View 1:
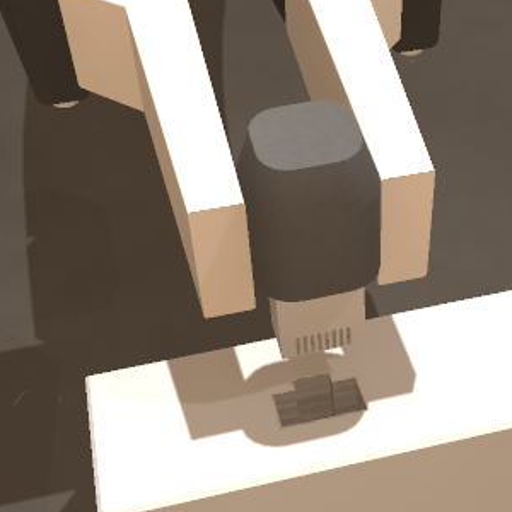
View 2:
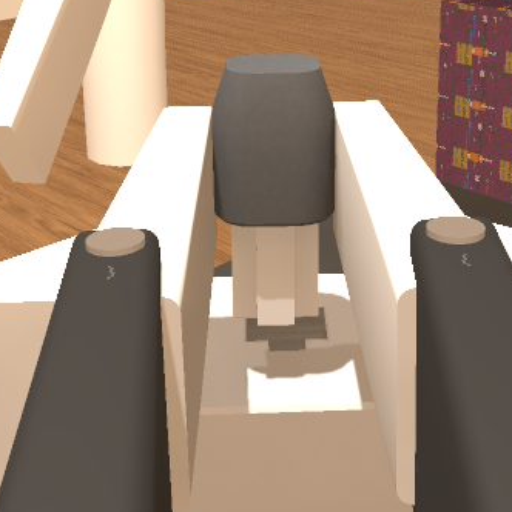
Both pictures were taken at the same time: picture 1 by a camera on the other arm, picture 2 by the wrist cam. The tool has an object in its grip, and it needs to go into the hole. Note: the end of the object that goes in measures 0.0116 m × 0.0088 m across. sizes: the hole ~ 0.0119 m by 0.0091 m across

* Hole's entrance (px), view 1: (319, 402)
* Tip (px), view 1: (318, 333)
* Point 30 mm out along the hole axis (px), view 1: (299, 218)
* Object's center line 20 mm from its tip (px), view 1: (311, 229)
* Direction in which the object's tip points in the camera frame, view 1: [0.00, 0.64, 0.77]
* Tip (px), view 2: (274, 306)
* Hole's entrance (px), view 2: (285, 324)
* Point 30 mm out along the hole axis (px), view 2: (284, 149)
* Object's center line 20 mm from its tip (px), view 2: (273, 171)
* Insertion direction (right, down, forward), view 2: [0.01, 0.91, 0.42]
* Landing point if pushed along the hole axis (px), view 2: (275, 349)
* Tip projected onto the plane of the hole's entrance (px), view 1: (322, 375)
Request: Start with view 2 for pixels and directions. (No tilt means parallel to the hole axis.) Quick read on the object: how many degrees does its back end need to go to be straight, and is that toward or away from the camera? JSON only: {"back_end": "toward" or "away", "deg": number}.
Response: {"back_end": "toward", "deg": 11.5}
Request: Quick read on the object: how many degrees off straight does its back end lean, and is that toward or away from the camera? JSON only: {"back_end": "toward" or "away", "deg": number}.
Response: {"back_end": "away", "deg": 11.5}
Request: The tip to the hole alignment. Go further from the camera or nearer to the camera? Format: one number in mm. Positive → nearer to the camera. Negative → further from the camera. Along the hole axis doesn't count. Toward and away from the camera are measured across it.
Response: -5
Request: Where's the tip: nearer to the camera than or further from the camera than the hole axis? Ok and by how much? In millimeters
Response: 5 mm nearer
